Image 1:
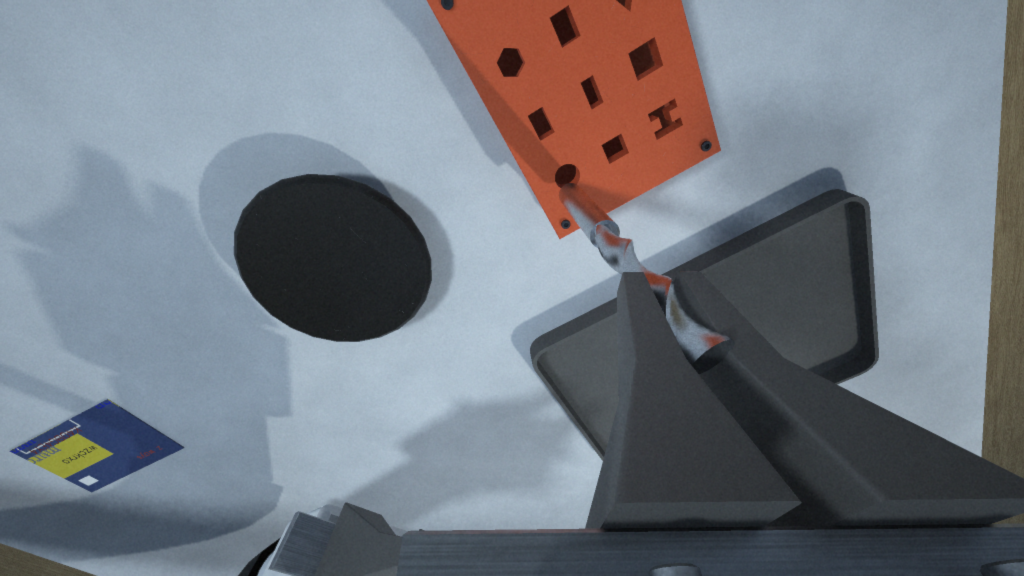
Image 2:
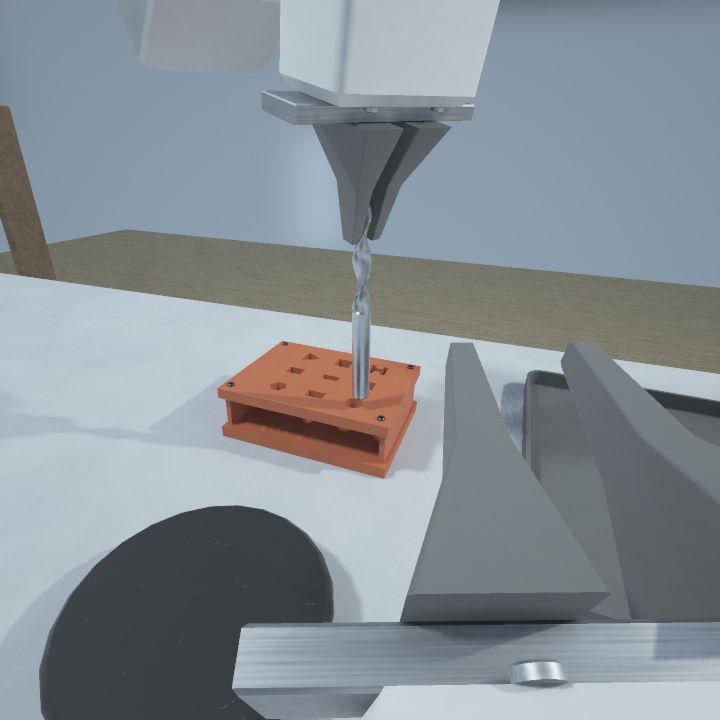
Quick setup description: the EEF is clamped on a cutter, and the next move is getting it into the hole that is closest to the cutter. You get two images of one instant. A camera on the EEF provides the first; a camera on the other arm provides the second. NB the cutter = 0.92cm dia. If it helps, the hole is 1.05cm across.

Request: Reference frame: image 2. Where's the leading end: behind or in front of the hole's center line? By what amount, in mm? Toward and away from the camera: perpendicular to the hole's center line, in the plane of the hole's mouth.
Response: In front, 3.9 mm

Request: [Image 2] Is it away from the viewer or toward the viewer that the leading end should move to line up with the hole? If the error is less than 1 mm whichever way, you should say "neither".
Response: Away

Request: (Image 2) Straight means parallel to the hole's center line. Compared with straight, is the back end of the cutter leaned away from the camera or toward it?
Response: Away from the camera

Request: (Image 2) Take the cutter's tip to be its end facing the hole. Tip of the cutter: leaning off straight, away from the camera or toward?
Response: Toward

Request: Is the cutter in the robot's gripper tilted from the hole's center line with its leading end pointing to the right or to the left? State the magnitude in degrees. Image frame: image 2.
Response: Right, 2°

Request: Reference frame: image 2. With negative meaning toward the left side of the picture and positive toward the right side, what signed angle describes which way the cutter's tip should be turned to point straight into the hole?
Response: -2°

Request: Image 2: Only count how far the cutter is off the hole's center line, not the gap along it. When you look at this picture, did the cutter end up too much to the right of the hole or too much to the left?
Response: right

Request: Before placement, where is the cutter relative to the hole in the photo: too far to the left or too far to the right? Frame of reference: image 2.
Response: It's too far to the right.
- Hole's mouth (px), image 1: [567, 176]
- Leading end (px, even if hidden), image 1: [569, 193]
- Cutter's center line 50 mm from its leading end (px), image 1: [608, 239]
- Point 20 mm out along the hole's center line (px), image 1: [579, 191]
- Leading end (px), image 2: [360, 396]
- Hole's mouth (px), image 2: [354, 402]
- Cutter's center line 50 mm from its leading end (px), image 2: [361, 305]
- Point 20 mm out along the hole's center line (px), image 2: [355, 370]
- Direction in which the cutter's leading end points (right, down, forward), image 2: [-0.01, 0.92, 0.39]
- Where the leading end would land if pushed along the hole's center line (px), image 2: [360, 406]
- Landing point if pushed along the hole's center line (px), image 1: [566, 189]

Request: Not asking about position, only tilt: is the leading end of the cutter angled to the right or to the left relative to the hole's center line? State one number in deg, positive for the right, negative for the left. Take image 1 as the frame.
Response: 0

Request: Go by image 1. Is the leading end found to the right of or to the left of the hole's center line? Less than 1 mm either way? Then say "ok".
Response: ok
